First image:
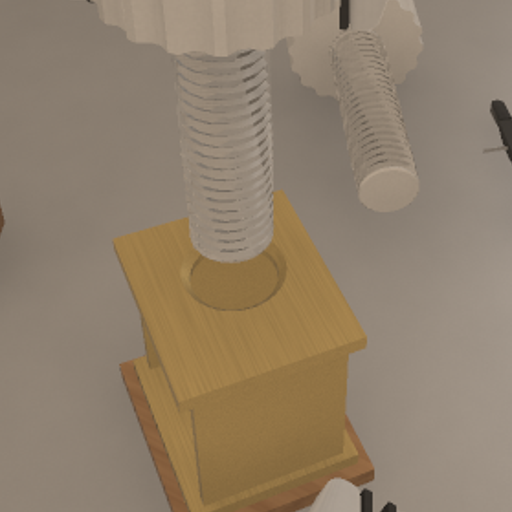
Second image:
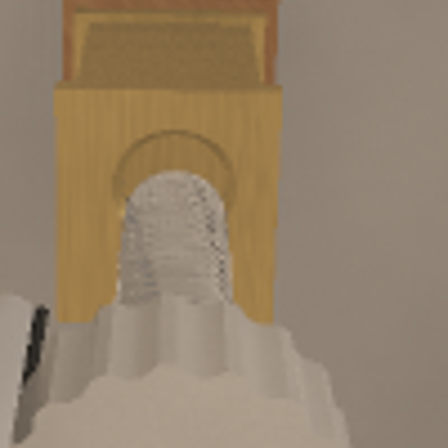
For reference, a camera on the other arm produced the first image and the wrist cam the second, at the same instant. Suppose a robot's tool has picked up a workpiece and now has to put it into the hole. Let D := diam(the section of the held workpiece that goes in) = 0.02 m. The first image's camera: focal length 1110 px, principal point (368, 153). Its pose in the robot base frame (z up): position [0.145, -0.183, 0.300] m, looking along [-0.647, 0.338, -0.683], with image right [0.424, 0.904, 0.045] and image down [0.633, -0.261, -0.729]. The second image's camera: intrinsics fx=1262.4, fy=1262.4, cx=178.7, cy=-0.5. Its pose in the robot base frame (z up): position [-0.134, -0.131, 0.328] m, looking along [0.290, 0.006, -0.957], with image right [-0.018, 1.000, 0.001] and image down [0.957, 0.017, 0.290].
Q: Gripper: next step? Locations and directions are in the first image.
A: It's lined up and straight, so guide it straight in.
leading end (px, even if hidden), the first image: (232, 233)
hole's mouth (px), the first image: (234, 269)
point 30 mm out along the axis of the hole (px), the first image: (228, 181)
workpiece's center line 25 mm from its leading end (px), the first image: (227, 155)
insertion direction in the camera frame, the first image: [-0.04, 0.73, 0.68]
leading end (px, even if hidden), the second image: (174, 216)
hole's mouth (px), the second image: (174, 188)
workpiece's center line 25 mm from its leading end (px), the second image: (174, 281)
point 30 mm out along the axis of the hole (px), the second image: (174, 260)
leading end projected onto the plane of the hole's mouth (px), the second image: (175, 187)
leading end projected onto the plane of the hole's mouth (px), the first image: (234, 269)
